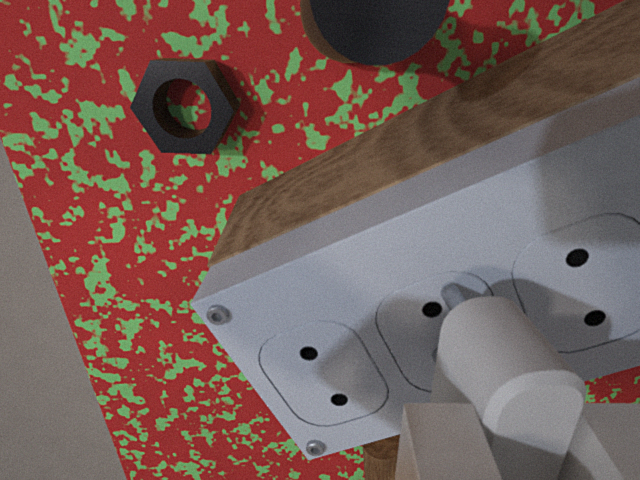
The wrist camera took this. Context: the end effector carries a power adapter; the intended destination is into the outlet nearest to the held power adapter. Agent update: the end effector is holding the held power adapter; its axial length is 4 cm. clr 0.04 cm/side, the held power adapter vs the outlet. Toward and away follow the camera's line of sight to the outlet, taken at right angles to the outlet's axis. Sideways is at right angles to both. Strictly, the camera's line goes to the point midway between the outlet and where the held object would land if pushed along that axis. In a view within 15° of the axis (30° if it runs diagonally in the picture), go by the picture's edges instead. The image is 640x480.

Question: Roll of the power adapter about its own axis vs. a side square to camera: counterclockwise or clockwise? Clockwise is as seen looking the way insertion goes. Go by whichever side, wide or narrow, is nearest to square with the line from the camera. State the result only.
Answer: clockwise
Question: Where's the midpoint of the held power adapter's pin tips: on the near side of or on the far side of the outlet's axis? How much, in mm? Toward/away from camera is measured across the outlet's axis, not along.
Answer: 5.8 mm to the near side
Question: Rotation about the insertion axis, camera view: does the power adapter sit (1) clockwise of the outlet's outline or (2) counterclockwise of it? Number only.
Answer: 1
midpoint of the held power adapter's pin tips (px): (443, 322)
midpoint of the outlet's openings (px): (445, 336)
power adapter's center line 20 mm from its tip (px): (476, 380)
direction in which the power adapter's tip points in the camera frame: [-0.10, -0.44, 0.89]
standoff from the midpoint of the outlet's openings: 1.5 mm
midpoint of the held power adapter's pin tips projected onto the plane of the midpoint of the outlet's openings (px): (442, 318)
